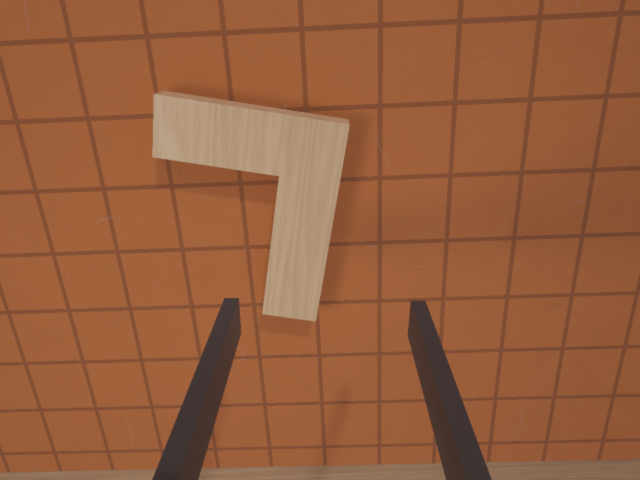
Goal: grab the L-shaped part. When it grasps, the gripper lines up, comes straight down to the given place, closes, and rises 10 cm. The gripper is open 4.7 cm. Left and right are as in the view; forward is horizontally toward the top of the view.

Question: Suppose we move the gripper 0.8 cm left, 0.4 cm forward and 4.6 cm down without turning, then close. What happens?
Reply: It's held firmly, and lifts cleanly.

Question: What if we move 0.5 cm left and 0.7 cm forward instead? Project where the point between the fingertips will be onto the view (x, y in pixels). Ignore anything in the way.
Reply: (307, 293)

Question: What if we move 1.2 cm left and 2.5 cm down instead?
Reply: (287, 274)

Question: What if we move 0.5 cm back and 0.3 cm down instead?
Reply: (324, 322)

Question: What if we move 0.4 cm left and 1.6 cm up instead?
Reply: (306, 348)

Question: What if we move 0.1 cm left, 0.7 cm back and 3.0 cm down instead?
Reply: (322, 287)

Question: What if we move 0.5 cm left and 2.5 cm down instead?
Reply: (309, 274)
